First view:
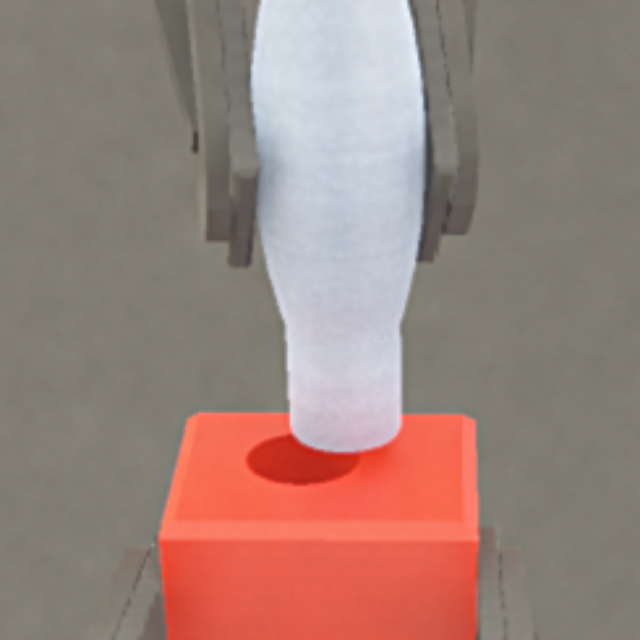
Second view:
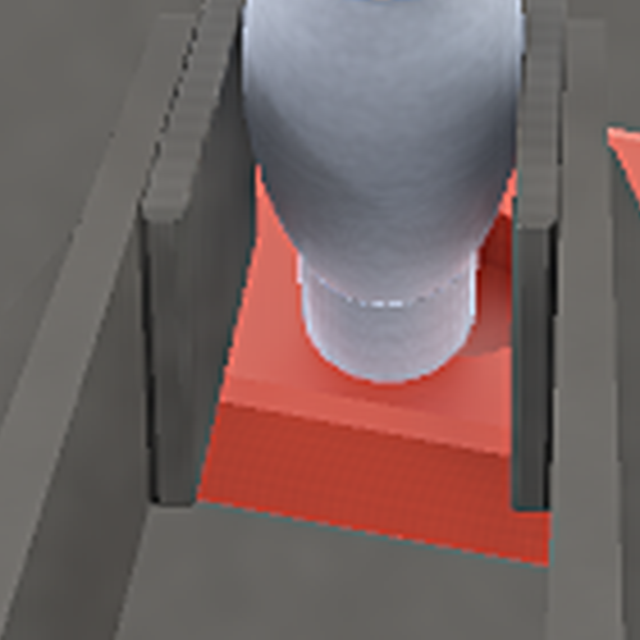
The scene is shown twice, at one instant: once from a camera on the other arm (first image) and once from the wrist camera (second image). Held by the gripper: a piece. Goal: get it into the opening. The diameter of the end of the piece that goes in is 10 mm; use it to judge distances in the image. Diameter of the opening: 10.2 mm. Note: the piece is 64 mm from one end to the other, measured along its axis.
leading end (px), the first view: (346, 428)
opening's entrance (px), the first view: (303, 458)
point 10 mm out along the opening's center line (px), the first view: (299, 354)
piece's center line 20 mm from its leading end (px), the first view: (340, 214)
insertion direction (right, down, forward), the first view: [-0.01, 0.84, 0.54]
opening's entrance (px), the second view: (463, 279)
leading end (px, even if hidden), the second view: (388, 307)
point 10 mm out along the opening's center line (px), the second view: (465, 196)
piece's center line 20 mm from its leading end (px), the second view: (386, 137)
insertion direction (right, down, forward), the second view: [-0.08, 0.48, 0.87]
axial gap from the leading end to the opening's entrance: 1.3 mm
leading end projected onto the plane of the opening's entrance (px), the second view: (389, 318)
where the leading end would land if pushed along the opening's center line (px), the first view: (346, 441)
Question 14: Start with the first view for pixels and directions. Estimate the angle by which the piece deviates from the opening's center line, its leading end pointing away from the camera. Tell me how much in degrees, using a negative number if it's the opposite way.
-1
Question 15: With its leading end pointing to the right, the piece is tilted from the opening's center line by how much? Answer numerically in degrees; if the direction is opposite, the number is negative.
0
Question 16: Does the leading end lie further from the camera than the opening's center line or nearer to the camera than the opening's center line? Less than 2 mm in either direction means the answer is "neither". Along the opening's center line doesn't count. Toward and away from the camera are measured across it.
further
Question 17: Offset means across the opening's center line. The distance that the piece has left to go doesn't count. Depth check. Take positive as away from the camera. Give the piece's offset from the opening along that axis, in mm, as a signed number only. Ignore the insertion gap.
+3.1
